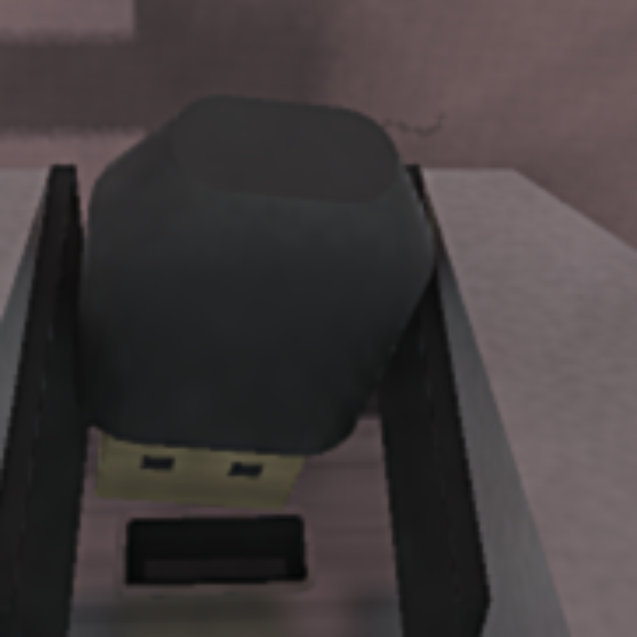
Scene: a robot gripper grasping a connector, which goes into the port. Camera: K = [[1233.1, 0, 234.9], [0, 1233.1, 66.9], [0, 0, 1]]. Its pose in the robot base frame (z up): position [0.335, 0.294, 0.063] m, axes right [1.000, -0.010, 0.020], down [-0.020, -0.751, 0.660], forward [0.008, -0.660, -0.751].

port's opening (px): (215, 550)
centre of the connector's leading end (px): (191, 471)
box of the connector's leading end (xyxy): [94, 431, 284, 512]
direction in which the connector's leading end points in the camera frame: [-0.15, 0.67, 0.73]
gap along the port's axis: 9.2 mm
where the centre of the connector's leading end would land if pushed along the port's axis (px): (195, 543)
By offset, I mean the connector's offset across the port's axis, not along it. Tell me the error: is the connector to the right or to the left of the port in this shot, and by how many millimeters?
To the left, 1.3 millimeters
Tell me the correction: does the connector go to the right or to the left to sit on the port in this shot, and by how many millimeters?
To the right, 1.3 millimeters
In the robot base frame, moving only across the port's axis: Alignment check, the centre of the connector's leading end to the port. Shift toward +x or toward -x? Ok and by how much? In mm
+x, 1.4 mm
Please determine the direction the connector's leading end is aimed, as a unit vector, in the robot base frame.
[-0.16, -0.98, -0.11]
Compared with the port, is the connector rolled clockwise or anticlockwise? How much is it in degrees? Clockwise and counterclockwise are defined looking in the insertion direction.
clockwise, 1°
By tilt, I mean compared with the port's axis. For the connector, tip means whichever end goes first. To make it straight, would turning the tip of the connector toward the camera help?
Yes
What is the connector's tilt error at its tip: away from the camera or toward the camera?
The tip is off by 7° away from the camera.
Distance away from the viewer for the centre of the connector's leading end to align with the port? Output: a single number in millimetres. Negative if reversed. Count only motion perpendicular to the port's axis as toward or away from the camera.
-0.6
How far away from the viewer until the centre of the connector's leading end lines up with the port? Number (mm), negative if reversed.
-0.6
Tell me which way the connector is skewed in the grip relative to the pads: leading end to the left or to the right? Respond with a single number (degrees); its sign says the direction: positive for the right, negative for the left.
-9
